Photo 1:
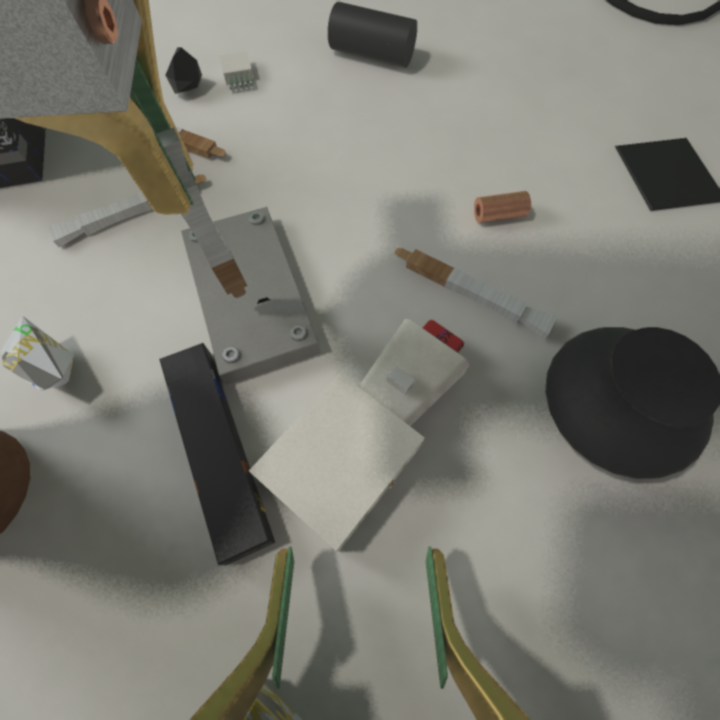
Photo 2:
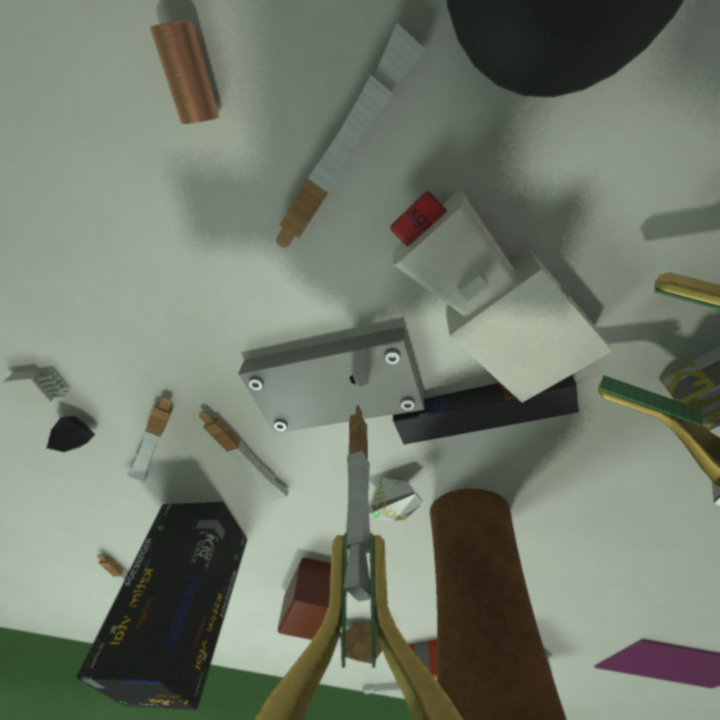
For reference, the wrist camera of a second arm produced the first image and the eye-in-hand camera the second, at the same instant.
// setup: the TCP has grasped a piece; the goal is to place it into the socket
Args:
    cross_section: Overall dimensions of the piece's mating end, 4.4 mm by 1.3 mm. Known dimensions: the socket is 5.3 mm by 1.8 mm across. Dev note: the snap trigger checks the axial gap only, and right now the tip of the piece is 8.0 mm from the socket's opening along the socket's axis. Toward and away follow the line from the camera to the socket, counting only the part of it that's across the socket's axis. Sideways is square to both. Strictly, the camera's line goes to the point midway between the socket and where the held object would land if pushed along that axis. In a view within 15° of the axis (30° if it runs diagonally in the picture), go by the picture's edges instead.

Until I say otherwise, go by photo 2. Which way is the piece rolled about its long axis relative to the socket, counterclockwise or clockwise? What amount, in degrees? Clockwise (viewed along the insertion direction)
counterclockwise, 7 deg

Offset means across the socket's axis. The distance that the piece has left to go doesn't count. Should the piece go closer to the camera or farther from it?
Closer

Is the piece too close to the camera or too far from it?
Too far

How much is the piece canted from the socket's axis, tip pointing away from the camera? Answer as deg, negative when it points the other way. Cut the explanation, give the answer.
-1

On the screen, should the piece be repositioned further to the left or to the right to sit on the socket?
It should be repositioned further to the left.

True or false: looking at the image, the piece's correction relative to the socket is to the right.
False

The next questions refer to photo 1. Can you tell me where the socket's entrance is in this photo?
(263, 300)

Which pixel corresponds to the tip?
(240, 295)

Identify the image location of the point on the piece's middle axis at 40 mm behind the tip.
(199, 220)

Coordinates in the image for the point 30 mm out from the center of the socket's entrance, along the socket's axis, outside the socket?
(243, 245)

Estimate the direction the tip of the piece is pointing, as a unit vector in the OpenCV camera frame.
[0.01, 0.34, 0.94]

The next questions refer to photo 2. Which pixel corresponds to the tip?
(358, 406)

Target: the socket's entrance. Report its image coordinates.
(352, 379)

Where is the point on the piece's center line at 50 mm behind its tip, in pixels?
(358, 537)

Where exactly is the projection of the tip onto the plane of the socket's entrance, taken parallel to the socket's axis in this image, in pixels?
(360, 392)

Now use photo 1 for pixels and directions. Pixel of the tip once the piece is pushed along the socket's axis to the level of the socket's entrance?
(246, 308)
